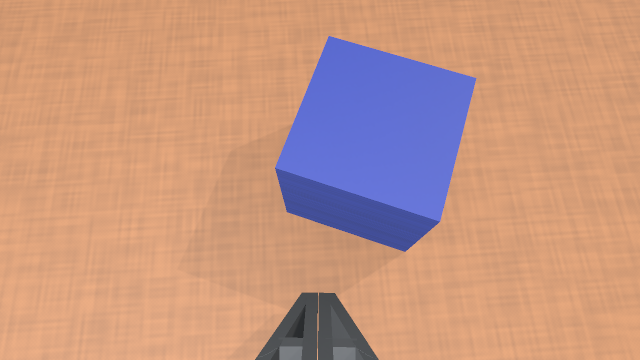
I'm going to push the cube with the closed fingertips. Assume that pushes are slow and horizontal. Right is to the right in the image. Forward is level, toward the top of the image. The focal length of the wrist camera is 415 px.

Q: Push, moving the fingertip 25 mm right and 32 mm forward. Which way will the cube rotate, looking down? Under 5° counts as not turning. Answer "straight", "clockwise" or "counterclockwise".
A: counterclockwise

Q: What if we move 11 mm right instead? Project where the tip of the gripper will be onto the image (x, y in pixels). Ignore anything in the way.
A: [357, 313]

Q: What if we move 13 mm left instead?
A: [270, 313]

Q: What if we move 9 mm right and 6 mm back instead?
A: [353, 335]

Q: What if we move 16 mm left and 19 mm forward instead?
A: [261, 240]

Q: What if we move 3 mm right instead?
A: [327, 313]
